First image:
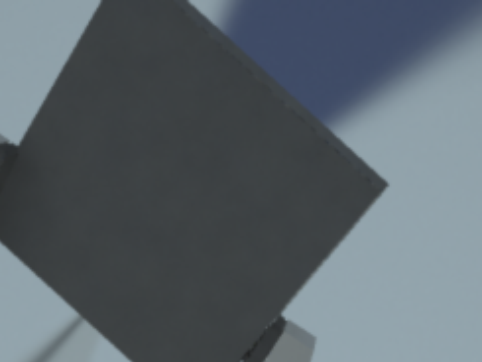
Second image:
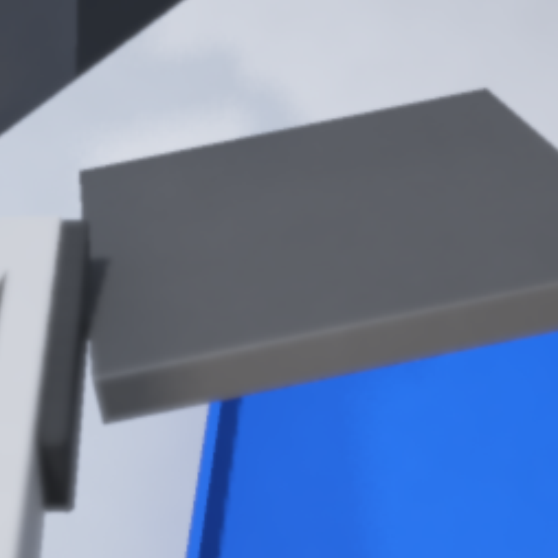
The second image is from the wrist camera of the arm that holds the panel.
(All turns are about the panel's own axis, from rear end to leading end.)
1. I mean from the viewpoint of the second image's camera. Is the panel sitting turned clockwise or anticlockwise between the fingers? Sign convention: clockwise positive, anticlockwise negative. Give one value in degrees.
-10

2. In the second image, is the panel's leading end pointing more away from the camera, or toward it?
Away
